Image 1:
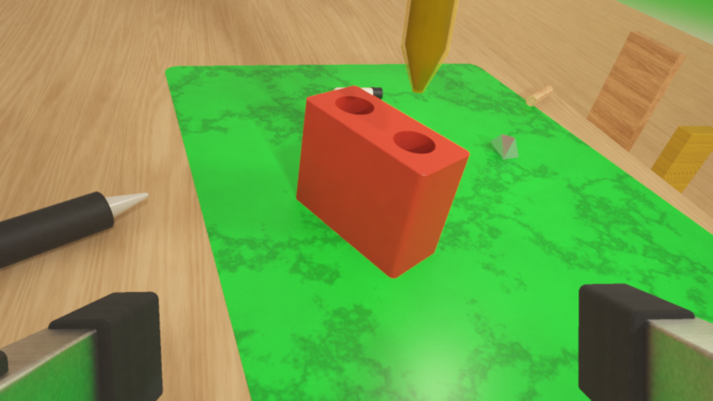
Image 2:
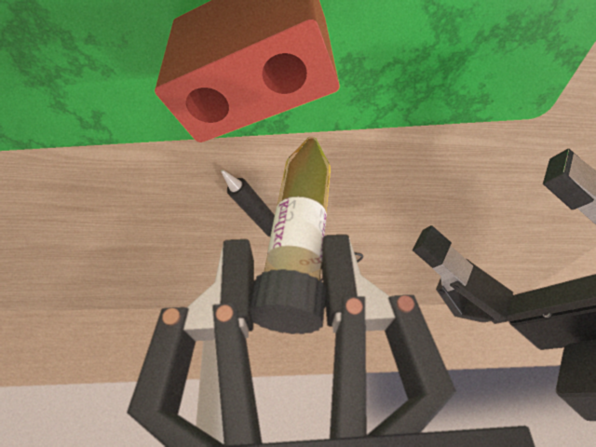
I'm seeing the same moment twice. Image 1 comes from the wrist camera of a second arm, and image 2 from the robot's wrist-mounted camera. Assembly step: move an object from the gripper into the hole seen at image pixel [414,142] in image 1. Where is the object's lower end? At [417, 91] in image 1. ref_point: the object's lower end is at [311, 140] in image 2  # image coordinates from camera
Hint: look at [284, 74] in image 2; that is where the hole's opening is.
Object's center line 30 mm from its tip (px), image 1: [430, 13]
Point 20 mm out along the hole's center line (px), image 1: [424, 104]
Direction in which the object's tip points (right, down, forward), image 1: [-0.10, 0.88, 0.46]
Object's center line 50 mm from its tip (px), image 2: [298, 233]
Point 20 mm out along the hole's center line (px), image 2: [286, 101]
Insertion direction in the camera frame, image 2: [-0.06, -0.82, 0.57]
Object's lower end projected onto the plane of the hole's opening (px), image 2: [306, 96]
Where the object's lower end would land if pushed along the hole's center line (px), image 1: [401, 155]
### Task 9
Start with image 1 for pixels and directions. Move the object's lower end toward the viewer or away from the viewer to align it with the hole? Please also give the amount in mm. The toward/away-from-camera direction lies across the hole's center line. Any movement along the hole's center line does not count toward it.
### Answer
Away, 15.5 mm
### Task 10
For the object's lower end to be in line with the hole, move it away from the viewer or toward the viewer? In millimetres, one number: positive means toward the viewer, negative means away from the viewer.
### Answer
-15.5
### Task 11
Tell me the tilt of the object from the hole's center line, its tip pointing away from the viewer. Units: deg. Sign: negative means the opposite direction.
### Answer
-9
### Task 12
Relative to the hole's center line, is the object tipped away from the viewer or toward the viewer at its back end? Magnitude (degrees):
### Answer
Away, 9°
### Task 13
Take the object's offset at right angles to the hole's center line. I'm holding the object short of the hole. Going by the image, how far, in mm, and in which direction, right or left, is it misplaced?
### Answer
4.2 mm, left
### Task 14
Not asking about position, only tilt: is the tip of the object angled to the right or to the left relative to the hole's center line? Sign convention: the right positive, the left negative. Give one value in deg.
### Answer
5
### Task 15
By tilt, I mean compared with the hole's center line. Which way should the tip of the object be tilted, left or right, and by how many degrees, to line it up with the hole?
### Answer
Left, 5 degrees
